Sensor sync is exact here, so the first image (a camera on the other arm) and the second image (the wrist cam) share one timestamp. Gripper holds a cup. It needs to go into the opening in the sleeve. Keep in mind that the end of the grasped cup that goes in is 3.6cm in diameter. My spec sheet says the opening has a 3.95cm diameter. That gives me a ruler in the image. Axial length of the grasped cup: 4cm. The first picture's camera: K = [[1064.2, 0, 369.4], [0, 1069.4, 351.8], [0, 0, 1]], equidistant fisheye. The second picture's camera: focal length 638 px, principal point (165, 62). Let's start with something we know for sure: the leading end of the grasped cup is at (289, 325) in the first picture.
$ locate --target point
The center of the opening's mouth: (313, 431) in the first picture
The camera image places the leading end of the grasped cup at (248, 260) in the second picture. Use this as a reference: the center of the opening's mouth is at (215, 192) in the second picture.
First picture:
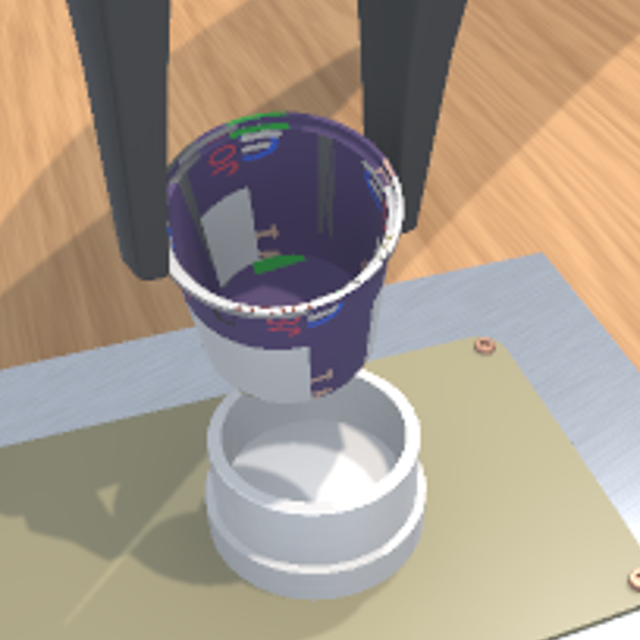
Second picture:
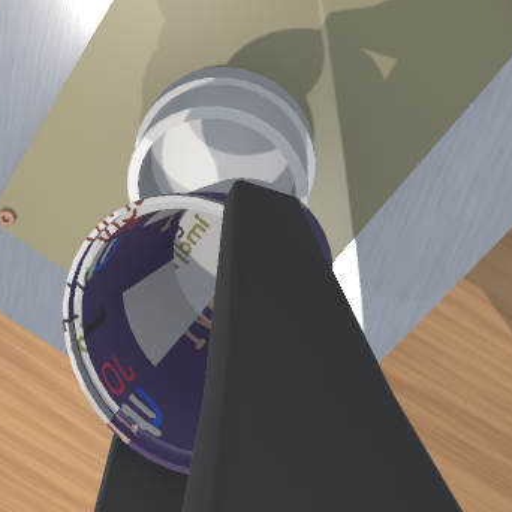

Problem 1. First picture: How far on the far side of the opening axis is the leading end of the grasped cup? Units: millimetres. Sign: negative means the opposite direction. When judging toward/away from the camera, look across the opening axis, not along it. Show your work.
The first picture: leading end at (289, 325), opening at (313, 431)
The second picture: leading end at (248, 260), opening at (215, 192)
Let g be the gap along the axis, d the offset away from the first picture's camera, and s the offset to the right in the first picture
s ≈ -4.2 mm
In the first picture it looks 21.9 mm out along the axis: 0.7 g + 0.71 d + 0.01 s = 21.9
In the second picture it looks 10.5 mm across the axis (right is positive): 0.81 d - 0.58 s = 10.5
Solving: g = 21.2 mm, d = 10.0 mm
=> 10.0
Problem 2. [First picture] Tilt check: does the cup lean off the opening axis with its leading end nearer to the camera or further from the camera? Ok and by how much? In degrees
Further, 19°
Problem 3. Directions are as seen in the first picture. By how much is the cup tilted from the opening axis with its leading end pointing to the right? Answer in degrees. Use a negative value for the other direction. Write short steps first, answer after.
Leading end at (289, 325)
30 mm back along its center line: (279, 238)
If it were straight, that would be at (284, 201)
The difference has a component of 5.5 px to the left
At about 5.4 px/mm, that's 5.5 / 5.4 = 1.0 mm
Its back end leans asin(1.0 / 30) = 2° that way, so its leading end points to the right
=> 2
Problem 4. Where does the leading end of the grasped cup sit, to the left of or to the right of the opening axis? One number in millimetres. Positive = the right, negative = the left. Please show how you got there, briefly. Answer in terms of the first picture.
Leading end at (289, 325), opening at (313, 431)
Gap along the axis ≈ 21.2 mm
Pushed straight in, it lands at (292, 400)
Its miss has a component of 19.5 px to the left
Scale that way ≈ 4.64 px/mm
Offset = 19.5 / 4.64 = 4.2 mm
=> -4.2
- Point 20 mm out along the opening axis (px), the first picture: (311, 360)
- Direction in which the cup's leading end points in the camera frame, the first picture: [0.00, 0.50, 0.87]
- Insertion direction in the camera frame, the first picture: [-0.01, 0.75, 0.66]
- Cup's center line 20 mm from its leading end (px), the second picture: (220, 292)
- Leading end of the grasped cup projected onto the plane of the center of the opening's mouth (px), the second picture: (254, 211)
